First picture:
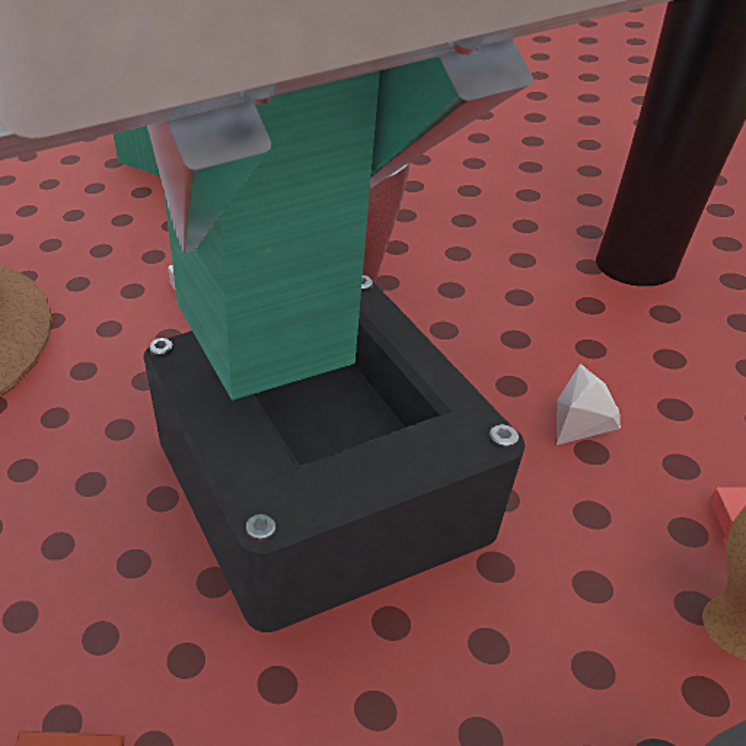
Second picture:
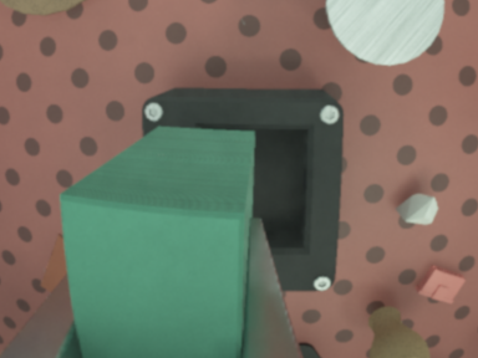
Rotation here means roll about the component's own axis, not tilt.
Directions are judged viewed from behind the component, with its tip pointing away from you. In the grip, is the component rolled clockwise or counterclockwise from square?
Clockwise
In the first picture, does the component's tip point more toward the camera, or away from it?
Away
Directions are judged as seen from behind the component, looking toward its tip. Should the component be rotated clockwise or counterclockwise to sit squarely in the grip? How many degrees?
1.6 degrees counterclockwise
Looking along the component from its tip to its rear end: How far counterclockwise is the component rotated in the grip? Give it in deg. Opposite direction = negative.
1.6
